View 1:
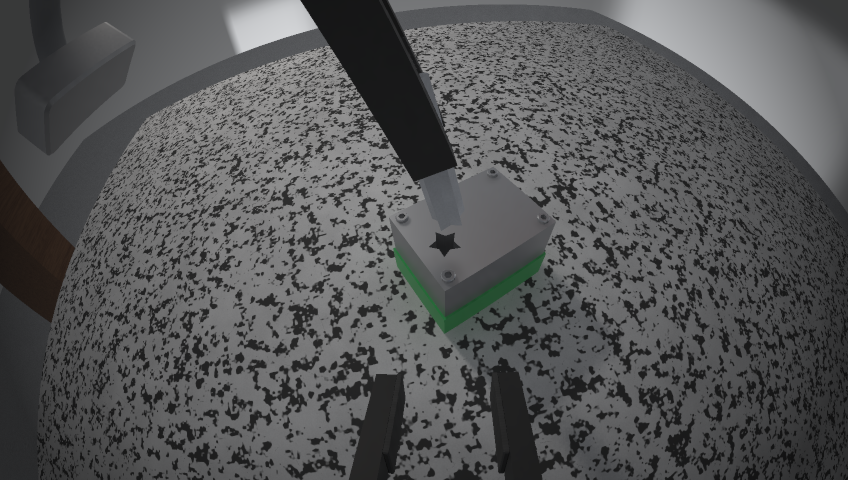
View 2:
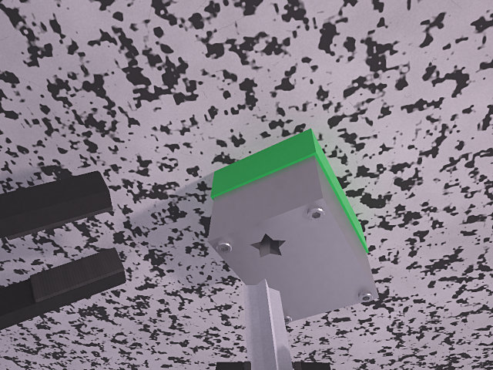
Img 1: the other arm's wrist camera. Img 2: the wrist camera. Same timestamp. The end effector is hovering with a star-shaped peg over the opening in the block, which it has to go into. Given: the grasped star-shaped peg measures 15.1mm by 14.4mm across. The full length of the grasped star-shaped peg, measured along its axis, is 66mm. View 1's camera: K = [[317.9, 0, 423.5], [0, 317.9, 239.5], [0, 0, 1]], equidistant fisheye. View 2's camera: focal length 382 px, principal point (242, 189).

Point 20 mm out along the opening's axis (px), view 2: (269, 283)
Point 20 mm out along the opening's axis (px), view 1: (444, 217)
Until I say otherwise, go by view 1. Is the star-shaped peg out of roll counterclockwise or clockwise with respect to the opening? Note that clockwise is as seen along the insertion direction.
Clockwise
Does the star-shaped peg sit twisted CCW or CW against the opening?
It sits twisted 25° CW.
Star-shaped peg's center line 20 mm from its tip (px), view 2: (263, 330)
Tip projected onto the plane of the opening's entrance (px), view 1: (449, 249)
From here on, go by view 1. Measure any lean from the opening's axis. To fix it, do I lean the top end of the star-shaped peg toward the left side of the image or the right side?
Right side
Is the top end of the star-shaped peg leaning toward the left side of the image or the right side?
Left side
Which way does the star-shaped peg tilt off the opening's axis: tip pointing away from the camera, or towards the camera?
Towards
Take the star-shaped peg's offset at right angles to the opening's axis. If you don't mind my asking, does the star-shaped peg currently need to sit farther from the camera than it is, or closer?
farther
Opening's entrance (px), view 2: (268, 246)
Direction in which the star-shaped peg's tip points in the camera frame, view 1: [0.26, 0.63, 0.73]
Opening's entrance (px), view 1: (444, 243)
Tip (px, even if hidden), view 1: (449, 219)
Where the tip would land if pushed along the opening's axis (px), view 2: (259, 249)
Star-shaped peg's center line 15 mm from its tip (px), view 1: (442, 194)
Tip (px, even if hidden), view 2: (259, 291)
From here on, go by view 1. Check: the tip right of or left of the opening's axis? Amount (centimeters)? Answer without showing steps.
0.23 cm right
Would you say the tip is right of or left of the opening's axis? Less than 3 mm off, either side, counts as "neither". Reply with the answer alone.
neither
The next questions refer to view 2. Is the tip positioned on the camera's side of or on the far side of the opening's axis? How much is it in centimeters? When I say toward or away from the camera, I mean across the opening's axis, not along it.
0.18 cm to the far side
